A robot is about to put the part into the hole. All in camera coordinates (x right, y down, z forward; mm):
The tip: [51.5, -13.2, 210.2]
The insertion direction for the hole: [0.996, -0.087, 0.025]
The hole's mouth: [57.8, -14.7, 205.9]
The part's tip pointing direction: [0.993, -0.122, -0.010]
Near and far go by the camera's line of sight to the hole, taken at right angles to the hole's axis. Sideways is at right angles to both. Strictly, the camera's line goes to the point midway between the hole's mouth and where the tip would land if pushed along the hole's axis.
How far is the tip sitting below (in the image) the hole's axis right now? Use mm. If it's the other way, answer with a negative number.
1

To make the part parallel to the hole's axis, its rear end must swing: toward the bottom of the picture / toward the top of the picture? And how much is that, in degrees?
Up, 2°

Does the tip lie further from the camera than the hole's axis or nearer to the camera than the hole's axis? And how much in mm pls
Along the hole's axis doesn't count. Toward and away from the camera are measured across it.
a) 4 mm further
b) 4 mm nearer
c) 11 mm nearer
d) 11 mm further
a

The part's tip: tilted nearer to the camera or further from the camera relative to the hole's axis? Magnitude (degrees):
Nearer, 2°
